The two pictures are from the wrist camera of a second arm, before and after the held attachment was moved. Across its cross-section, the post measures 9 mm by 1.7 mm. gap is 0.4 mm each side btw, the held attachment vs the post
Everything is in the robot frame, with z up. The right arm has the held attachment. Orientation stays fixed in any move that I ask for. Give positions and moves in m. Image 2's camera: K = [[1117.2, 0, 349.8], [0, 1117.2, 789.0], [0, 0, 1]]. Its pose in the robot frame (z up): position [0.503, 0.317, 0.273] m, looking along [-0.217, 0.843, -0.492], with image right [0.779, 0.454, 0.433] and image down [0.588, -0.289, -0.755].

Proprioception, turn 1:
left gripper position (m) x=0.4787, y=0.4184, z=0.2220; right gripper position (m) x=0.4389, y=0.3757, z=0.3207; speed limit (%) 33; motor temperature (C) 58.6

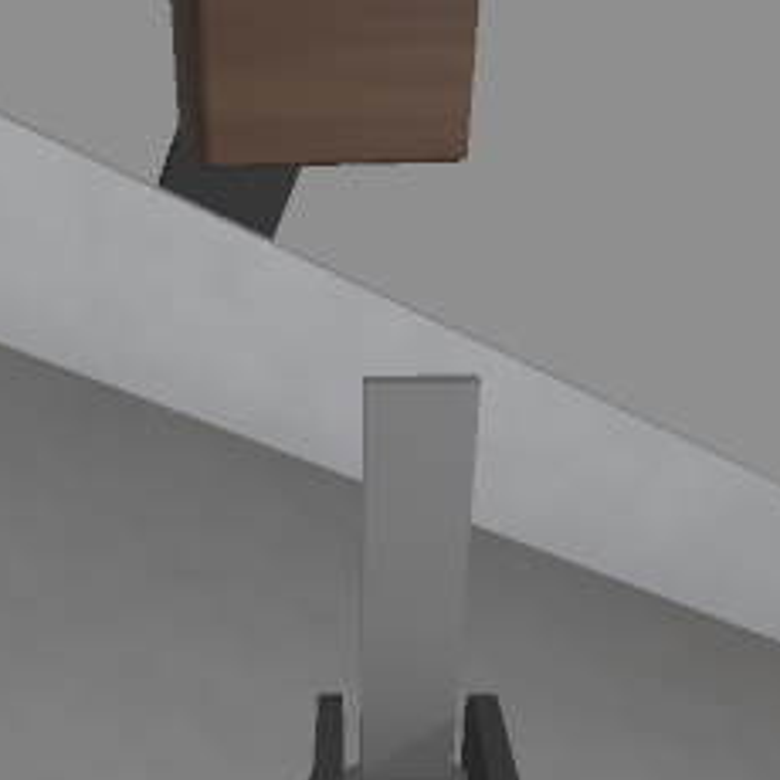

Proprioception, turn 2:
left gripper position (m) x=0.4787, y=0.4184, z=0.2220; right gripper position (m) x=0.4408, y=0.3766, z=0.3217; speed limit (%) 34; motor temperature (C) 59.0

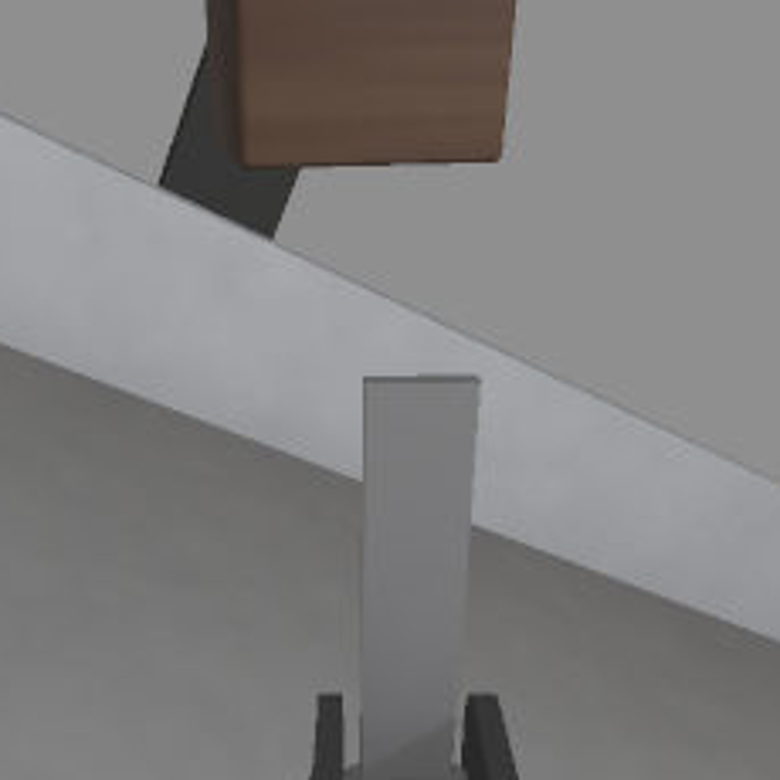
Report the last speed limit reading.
34%

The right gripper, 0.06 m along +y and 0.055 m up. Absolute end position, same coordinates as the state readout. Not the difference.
x=0.4408, y=0.4366, z=0.3767

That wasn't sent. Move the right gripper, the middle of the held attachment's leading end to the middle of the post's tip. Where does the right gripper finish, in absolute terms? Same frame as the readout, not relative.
x=0.4502, y=0.3832, z=0.3101
